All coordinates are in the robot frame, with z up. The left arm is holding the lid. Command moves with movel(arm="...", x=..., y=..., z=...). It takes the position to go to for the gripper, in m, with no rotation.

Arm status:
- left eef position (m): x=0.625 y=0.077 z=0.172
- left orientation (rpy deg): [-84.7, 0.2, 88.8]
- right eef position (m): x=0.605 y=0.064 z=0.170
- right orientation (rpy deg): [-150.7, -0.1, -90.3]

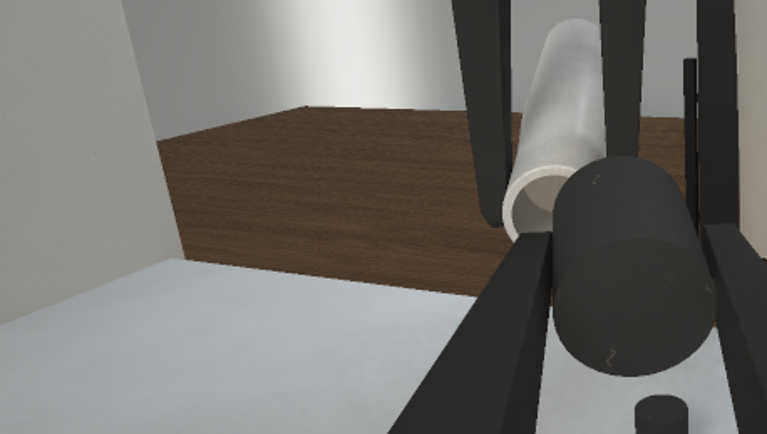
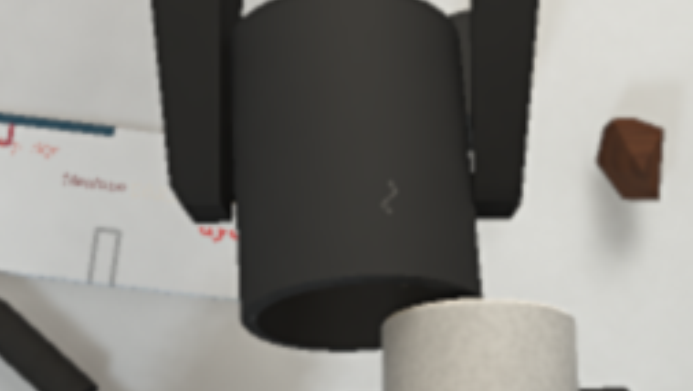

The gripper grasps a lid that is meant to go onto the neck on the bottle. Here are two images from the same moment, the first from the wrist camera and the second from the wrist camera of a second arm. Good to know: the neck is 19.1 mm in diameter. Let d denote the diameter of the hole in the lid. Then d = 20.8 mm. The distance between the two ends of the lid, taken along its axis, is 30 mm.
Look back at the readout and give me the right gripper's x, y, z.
x=0.605 y=0.064 z=0.170
